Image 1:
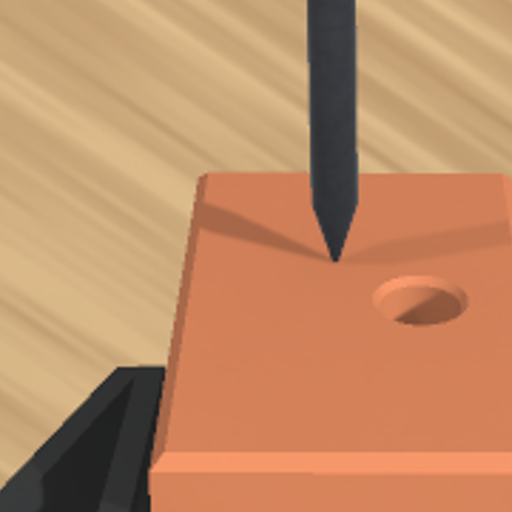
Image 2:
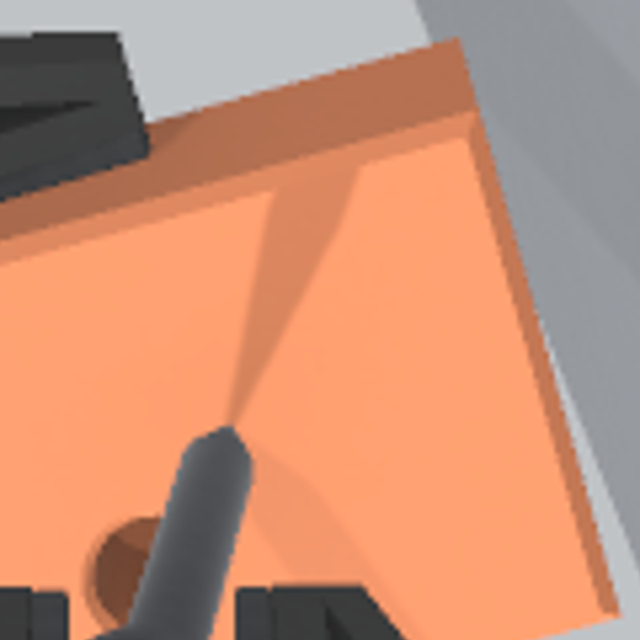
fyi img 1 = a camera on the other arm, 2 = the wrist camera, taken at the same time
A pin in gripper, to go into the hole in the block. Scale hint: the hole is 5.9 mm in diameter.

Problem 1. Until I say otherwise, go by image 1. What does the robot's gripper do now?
Swing the pin's rear end 6.0° farther from the camera, pivoting on its tip. Shift the pin 6.3 mm right and 5.4 mm closer to the camera. Then slide it straight in.
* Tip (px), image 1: (335, 260)
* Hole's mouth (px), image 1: (420, 299)
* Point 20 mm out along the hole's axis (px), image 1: (423, 45)
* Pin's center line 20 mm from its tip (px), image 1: (331, 26)
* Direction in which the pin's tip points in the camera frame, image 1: [0.01, 0.92, 0.40]
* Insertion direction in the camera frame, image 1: [0.00, 0.95, 0.30]
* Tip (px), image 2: (228, 429)
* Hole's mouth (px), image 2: (154, 579)
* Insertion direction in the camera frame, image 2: [0.00, -0.09, 1.00]
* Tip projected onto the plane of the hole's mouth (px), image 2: (228, 429)
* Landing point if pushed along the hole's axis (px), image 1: (335, 262)

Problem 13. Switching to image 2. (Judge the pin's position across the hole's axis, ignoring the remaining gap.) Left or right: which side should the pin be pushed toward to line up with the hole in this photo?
left

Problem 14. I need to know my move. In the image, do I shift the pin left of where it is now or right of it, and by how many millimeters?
Left of it, 3.4 mm
